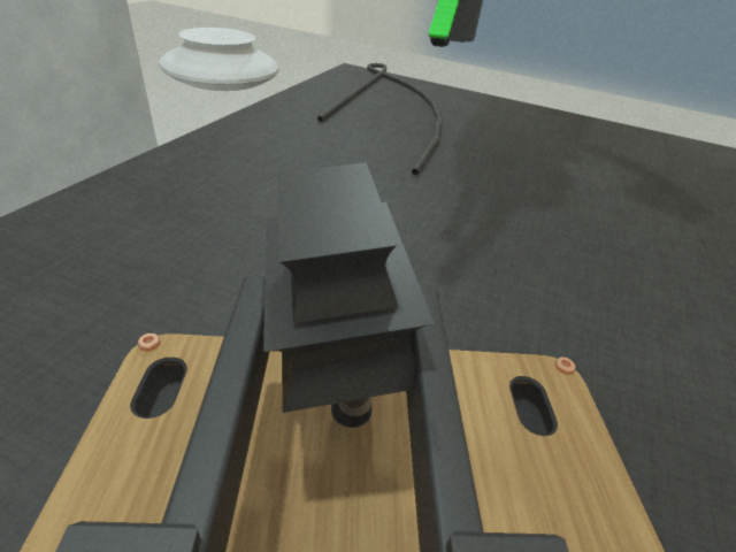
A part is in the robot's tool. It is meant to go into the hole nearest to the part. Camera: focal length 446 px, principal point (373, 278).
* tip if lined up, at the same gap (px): (352, 389)
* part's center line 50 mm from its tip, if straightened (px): (367, 261)
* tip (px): (353, 389)
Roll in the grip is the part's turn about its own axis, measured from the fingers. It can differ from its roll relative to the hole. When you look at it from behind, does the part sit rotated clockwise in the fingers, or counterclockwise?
counterclockwise
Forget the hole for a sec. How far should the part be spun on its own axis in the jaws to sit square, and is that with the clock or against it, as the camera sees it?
9 degrees with the clock
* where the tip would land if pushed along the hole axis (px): (352, 395)
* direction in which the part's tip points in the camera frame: [0.05, 0.77, 0.63]
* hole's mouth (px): (352, 395)
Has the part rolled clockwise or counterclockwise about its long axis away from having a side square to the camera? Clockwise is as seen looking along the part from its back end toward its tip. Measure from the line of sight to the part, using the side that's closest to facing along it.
counterclockwise
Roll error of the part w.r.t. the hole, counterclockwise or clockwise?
counterclockwise
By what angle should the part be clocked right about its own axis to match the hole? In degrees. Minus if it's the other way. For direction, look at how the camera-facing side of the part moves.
-9
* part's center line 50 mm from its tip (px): (336, 261)
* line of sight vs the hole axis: 36 degrees
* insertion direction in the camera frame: [-0.10, 0.77, 0.63]
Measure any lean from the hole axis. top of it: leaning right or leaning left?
left
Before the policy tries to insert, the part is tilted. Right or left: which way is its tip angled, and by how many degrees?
Right, 9 degrees
